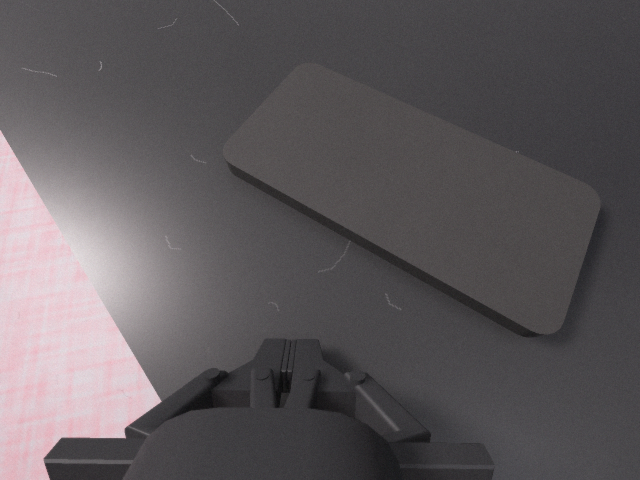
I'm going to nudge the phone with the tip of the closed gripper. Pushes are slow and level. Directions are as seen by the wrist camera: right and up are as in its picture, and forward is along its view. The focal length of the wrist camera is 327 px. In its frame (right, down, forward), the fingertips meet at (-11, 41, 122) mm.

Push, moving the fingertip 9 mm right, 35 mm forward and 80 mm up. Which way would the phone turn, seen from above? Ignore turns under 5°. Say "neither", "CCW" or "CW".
CW

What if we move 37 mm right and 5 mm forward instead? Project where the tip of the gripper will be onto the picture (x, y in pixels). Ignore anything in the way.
(387, 345)

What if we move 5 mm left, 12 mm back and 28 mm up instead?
(273, 276)

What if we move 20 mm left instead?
(237, 349)

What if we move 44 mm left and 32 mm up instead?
(172, 263)
